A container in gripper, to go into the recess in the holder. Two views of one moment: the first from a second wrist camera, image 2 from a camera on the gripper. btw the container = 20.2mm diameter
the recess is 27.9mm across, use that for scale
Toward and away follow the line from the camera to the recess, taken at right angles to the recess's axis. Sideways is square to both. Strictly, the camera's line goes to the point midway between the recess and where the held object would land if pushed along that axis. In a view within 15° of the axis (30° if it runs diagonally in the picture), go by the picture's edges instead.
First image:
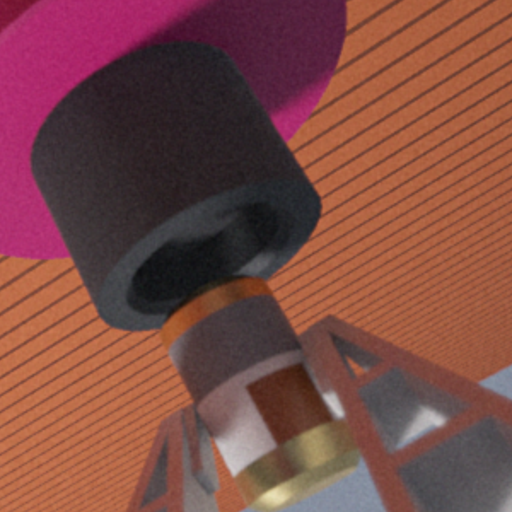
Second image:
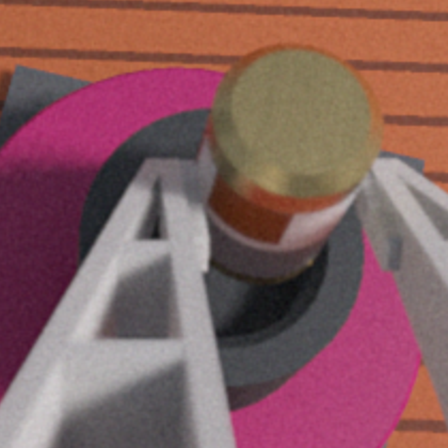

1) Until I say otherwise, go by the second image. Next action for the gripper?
Swing the container's rear end 4° closer to the camera, pivoting on its leading end. Move the container 3.0 mm closer to the camera. Then guide it straight in.

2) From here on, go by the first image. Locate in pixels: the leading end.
(207, 301)

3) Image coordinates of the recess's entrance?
(210, 262)

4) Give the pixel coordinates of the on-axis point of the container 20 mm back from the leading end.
(264, 404)

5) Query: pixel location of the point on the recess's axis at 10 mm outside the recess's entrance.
(237, 310)

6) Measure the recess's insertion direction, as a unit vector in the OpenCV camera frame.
[-0.40, -0.82, 0.41]

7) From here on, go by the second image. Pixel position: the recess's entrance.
(222, 240)

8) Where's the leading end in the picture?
(252, 220)

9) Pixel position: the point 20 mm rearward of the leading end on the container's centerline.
(277, 164)

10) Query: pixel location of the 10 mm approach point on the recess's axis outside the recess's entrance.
(231, 220)

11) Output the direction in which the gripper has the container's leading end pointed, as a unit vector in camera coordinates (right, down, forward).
[-0.04, 0.46, 0.89]

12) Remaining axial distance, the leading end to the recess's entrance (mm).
5.2 mm

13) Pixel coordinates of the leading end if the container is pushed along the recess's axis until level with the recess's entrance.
(247, 231)

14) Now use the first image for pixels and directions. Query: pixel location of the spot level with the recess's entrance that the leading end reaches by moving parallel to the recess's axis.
(194, 276)
